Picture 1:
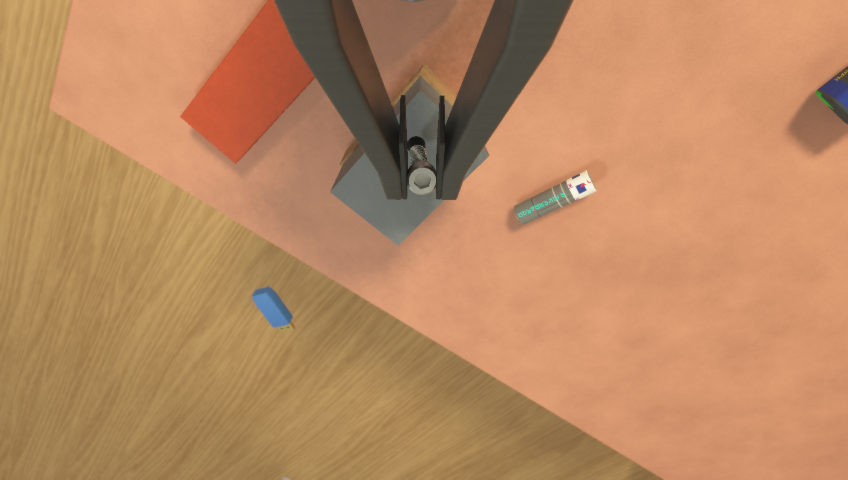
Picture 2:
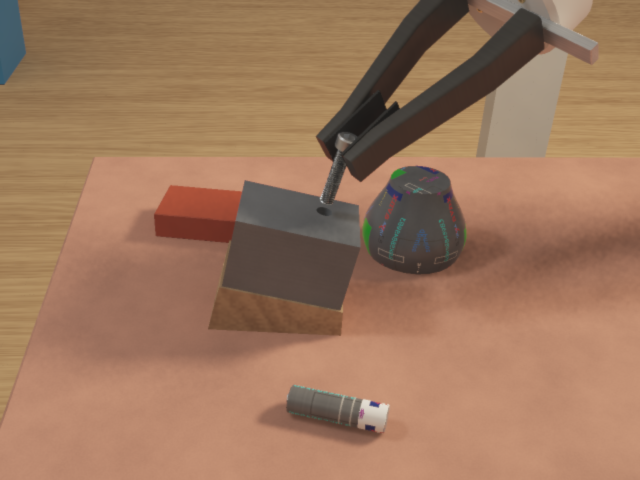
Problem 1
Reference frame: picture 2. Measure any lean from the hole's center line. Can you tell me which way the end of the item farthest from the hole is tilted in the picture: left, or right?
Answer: Right
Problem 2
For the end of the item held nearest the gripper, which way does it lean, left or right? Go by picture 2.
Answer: right
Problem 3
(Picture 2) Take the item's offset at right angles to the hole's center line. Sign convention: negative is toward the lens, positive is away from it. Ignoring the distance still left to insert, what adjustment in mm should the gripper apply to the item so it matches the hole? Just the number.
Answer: 1.5
